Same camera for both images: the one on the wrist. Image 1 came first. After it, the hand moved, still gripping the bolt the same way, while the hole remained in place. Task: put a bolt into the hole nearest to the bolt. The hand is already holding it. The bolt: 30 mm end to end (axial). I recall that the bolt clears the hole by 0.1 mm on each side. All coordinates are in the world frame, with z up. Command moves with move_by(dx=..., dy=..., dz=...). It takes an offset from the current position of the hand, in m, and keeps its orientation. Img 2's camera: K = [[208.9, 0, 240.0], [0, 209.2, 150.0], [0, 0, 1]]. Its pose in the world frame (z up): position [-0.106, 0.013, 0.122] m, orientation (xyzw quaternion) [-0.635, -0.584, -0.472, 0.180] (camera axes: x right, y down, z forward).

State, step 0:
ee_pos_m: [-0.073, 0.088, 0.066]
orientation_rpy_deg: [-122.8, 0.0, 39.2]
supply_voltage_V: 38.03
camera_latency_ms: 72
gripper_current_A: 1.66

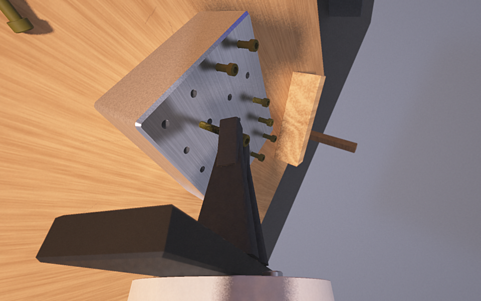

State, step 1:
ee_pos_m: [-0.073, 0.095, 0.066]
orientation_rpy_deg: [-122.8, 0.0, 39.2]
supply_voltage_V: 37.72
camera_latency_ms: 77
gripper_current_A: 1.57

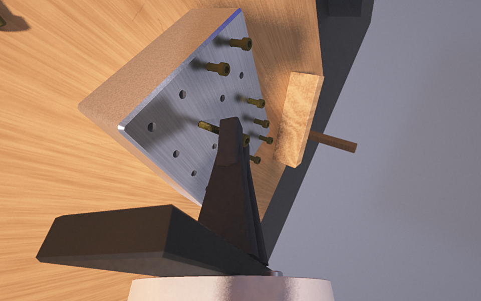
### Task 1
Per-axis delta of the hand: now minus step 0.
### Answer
[0.000, 0.007, 0.000]
